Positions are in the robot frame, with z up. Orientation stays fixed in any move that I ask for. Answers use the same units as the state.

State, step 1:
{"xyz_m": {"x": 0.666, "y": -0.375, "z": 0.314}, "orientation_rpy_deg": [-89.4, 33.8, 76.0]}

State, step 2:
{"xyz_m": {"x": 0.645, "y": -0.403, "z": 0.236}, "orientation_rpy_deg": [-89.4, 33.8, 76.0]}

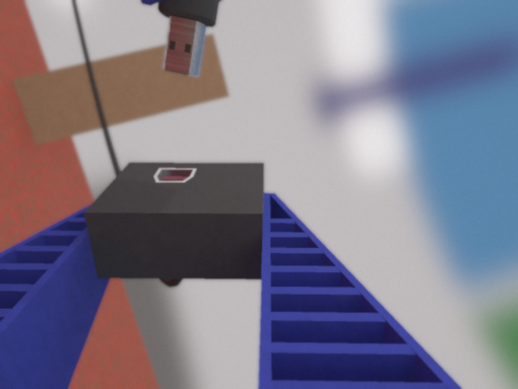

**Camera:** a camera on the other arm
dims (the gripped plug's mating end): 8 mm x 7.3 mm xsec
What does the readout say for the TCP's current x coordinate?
0.645 m
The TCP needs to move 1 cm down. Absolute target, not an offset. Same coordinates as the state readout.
{"x": 0.645, "y": -0.403, "z": 0.226}
